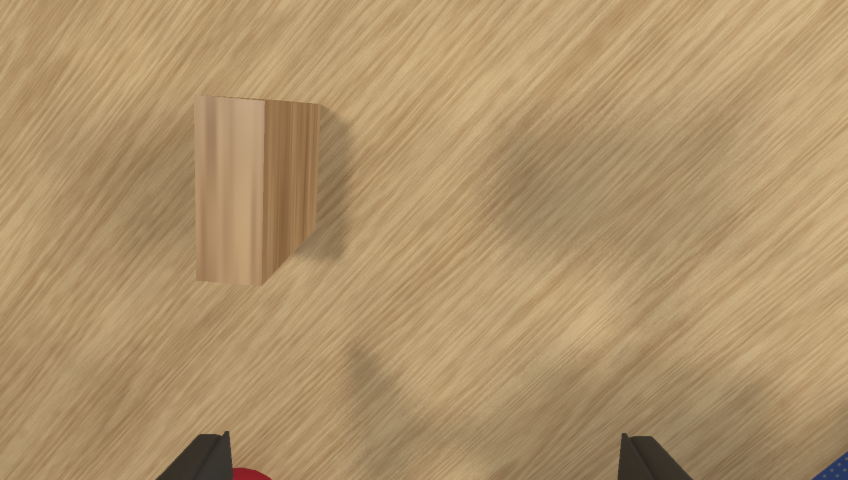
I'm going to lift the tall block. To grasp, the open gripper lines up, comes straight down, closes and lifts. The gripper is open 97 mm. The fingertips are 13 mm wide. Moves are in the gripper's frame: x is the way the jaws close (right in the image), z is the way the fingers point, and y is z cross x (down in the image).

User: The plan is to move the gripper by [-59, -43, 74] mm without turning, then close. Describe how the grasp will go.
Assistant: It's held firmly, and lifts cleanly.

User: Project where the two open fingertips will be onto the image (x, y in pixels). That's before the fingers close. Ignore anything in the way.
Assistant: [131, 225] and [396, 226]

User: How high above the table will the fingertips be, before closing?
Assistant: 45 mm

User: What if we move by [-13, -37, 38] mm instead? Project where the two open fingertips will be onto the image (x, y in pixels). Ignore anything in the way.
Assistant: [222, 269] and [543, 270]

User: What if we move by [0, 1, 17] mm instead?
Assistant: [252, 420] and [598, 422]

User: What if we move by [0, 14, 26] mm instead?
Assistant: [265, 442] and [585, 443]
